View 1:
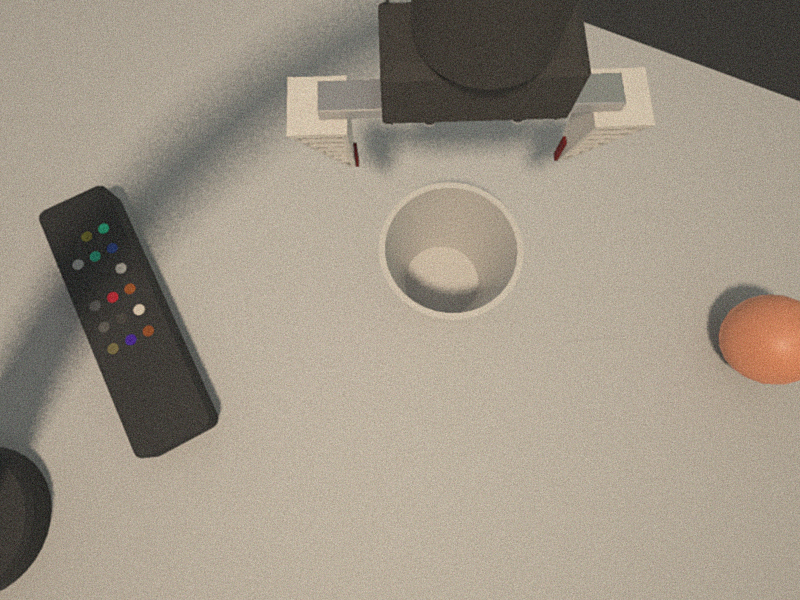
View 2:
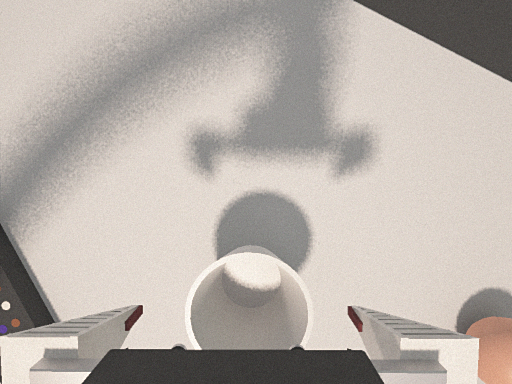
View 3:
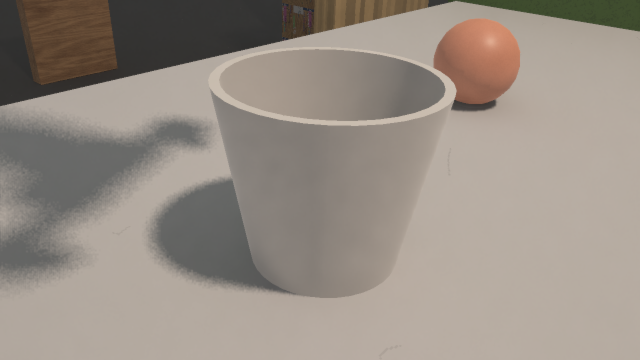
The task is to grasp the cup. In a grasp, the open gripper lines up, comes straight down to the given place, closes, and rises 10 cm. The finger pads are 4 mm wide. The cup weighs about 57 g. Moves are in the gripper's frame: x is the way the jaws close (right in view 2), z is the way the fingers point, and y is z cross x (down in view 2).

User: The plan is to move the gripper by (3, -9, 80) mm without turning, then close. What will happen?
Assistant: It slips out as the fingers close.

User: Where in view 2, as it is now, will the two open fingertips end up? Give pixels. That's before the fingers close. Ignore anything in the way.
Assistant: (189, 247) and (319, 248)

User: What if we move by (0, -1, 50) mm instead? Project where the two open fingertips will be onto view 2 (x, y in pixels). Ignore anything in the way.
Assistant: (173, 271) and (323, 272)

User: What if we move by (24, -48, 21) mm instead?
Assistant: (201, 202) and (382, 203)

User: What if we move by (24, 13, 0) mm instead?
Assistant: (195, 337) and (398, 337)
